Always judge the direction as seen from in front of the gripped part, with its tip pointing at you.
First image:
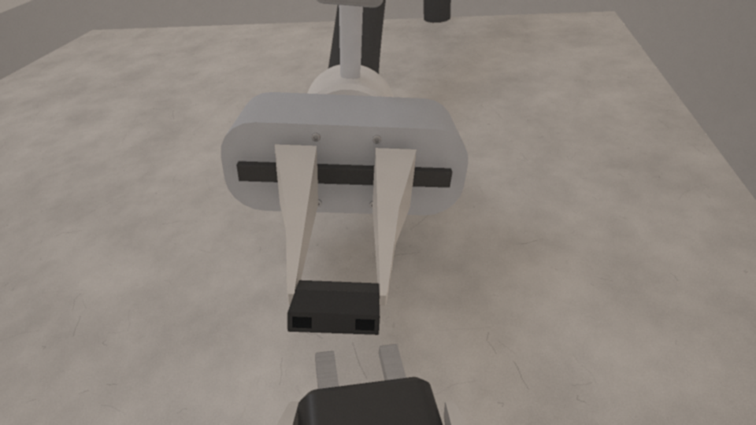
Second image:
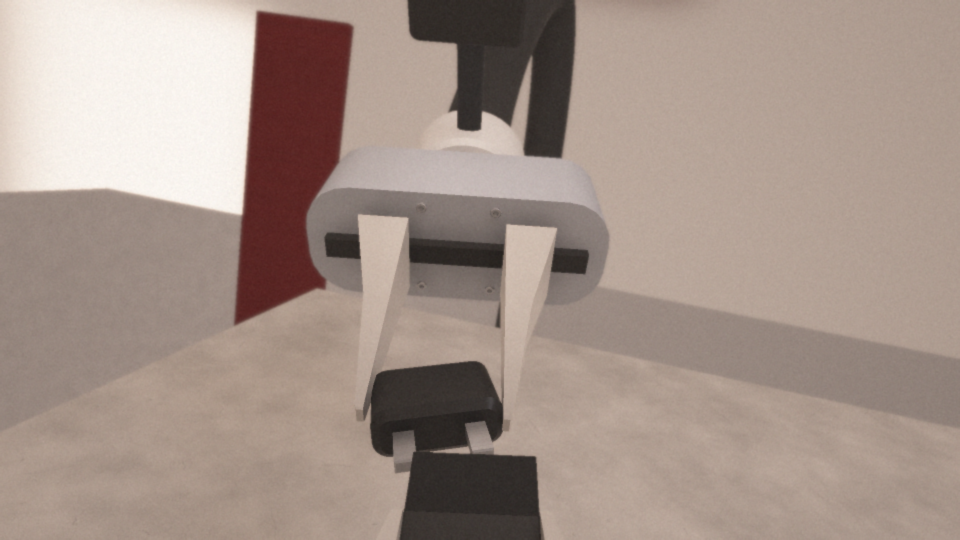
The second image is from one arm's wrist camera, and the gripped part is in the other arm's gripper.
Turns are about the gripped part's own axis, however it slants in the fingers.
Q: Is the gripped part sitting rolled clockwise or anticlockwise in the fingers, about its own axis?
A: Anticlockwise
